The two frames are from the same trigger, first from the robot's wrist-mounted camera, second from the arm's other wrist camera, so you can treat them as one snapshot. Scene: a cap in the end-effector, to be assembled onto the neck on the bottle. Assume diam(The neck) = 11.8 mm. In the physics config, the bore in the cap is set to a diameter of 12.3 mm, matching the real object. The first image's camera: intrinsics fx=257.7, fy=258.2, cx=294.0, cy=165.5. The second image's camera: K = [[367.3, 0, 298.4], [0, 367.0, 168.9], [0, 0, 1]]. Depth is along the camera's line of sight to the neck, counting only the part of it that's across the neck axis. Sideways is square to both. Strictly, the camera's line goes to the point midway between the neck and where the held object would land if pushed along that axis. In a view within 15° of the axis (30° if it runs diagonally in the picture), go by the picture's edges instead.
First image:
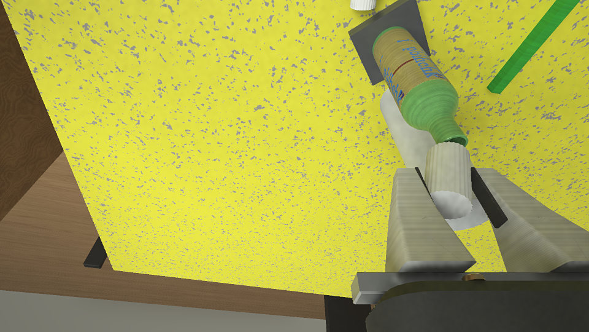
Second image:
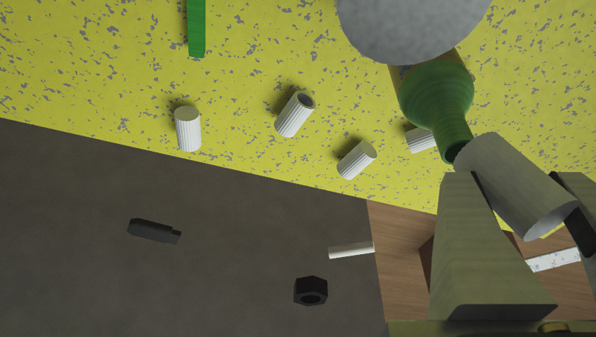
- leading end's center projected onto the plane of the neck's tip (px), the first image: (444, 151)
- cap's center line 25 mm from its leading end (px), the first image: (446, 198)

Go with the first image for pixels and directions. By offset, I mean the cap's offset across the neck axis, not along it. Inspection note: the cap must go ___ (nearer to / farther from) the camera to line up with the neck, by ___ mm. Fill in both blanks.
Nearer to, 0.9 mm

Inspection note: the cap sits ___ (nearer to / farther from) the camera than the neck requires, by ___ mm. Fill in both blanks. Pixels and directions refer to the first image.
Farther from, 0.9 mm
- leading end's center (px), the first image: (447, 156)
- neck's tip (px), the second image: (459, 153)
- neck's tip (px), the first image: (454, 145)
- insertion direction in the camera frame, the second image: [0.00, -0.74, 0.68]
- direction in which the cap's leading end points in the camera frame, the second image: [-0.39, -0.67, 0.63]
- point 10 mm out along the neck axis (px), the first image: (464, 161)
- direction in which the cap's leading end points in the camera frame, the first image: [0.39, -0.68, 0.62]
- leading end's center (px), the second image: (475, 152)
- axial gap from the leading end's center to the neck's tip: 3.4 mm
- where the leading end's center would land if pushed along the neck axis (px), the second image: (472, 145)

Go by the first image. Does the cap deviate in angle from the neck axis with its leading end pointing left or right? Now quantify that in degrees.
right, 17.4 degrees

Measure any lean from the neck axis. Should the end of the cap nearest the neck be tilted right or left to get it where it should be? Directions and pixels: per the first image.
left
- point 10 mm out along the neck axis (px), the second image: (469, 175)

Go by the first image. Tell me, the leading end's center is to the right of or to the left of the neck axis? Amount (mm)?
left, 4.5 mm

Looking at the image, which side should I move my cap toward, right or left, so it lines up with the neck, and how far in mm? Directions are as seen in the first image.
Right, 4.5 mm

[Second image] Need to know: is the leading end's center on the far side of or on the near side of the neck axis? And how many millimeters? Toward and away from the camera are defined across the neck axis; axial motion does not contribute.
near side, 1.6 mm

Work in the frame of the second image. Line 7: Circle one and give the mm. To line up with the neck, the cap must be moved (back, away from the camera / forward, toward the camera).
Back, away from the camera, 1.6 mm
